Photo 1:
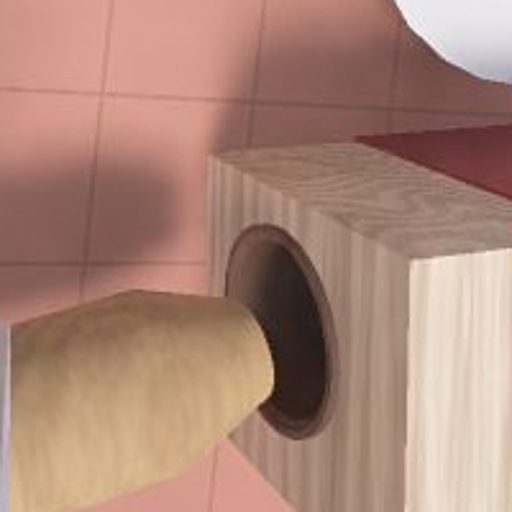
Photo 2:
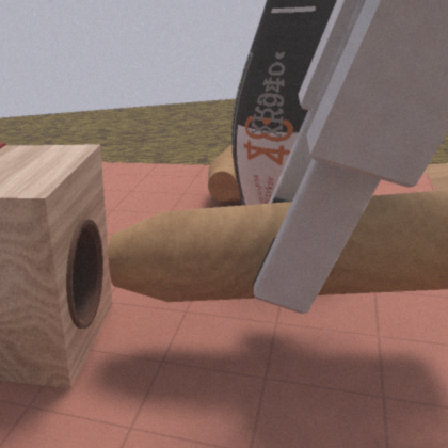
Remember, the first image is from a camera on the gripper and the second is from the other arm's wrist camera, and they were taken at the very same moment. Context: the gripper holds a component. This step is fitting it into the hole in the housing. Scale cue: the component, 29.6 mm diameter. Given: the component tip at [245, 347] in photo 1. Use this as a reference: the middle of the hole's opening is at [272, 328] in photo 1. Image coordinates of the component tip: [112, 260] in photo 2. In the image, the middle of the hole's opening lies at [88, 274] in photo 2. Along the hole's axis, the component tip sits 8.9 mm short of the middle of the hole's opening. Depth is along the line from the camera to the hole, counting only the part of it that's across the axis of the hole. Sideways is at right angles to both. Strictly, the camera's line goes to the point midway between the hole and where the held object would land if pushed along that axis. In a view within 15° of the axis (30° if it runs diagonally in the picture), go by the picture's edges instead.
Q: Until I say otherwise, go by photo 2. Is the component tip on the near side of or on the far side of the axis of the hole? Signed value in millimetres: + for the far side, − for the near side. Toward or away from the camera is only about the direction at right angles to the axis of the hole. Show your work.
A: Photo 2: leading end at [112, 260], hole at [88, 274]
Photo 1: leading end at [245, 347], hole at [272, 328]
Let g be the gap along the axis, d the offset away from photo 2's camera, and s the offset downward in photo 2
s ≈ -5.2 mm
In photo 2 it looks 7.7 mm out along the axis: 0.96 g + 0.29 d = 7.7
In photo 1 it looks 2.5 mm across the axis (down is positive): 0.6 d - 0.8 s = 2.5
Solving: g = 8.9 mm, d = -2.8 mm
Answer: -2.8
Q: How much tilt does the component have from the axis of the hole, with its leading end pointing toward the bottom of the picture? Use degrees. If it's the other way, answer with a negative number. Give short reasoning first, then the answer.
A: Leading end at [112, 260]
50 mm back along its center line: [267, 251]
If it were straight, that would be at [268, 268]
The difference has a component of 17.3 px toward the top of the picture
At about 3.21 px/mm, that's 17.3 / 3.21 = 5.4 mm
Its back end leans asin(5.4 / 50) = 6° that way, so its leading end points toward the bottom of the picture
Answer: +6
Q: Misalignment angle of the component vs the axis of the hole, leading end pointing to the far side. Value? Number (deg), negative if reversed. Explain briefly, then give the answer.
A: If it were straight, the component would be seen about 76° from end-on
It's seen about 81° from end-on
Its back end leans 81 - 76 = 5° to the far side, so its leading end points to the near side
Answer: -5
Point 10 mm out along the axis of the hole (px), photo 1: [224, 335]
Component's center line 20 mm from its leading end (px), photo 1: [145, 381]
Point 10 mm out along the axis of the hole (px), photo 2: [116, 276]
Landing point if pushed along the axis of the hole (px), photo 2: [87, 259]
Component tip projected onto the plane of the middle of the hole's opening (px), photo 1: [289, 341]
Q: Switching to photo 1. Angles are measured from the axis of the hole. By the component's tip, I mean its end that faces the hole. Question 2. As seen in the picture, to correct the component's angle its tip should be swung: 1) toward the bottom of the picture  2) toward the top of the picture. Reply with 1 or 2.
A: 1
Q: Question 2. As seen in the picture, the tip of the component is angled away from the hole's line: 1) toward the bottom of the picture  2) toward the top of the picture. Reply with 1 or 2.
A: 2
